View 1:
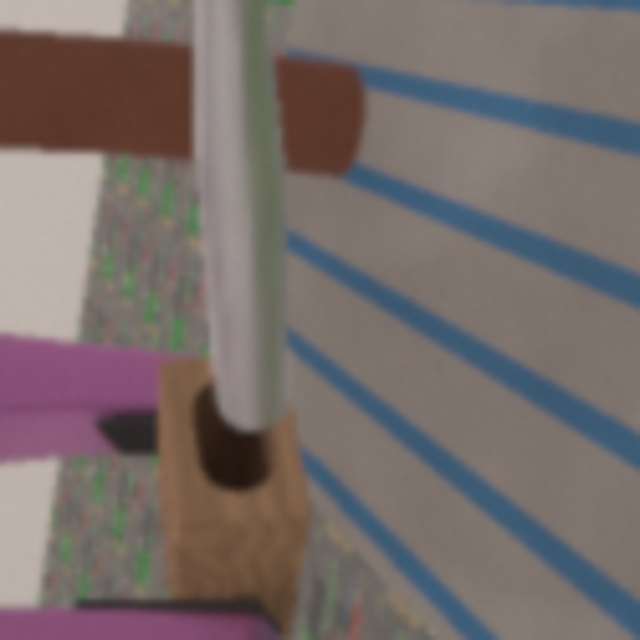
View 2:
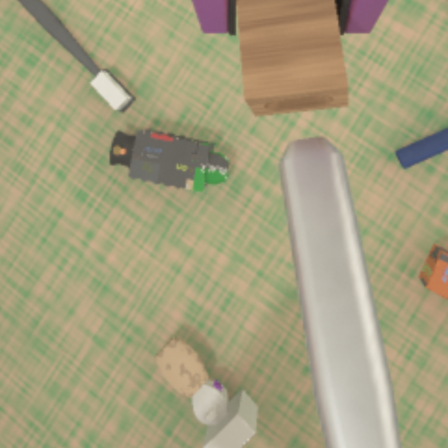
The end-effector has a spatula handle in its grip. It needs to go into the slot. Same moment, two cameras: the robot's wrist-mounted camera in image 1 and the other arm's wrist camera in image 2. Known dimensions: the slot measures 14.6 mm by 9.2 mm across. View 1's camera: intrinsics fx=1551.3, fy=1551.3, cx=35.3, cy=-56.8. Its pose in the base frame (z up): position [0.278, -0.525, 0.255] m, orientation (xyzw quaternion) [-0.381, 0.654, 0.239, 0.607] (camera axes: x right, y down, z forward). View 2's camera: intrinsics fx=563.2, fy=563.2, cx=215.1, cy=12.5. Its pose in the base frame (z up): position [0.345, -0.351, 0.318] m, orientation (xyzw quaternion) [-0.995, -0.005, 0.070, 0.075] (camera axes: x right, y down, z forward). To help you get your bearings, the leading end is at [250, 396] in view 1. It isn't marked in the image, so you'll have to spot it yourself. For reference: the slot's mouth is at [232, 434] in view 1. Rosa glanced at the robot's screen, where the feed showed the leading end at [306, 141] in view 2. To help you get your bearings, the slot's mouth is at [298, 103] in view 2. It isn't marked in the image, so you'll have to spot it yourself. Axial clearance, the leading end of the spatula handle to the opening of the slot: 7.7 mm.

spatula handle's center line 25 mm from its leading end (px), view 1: [244, 266]
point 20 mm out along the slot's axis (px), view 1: [240, 347]
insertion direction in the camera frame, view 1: [0.05, 0.70, 0.71]
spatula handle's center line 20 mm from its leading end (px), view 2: [326, 244]
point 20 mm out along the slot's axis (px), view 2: [310, 202]
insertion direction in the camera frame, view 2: [-0.06, -0.91, 0.41]
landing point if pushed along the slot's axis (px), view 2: [302, 105]
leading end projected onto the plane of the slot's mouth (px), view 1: [247, 428]
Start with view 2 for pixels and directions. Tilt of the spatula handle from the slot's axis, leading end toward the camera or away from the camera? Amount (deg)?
4 degrees away
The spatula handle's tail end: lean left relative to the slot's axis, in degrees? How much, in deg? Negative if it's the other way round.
-3
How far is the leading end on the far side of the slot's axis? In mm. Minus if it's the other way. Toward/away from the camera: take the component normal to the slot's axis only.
1.8
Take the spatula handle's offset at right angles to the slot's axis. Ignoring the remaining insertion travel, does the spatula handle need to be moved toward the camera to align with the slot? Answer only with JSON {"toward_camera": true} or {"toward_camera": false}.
{"toward_camera": true}
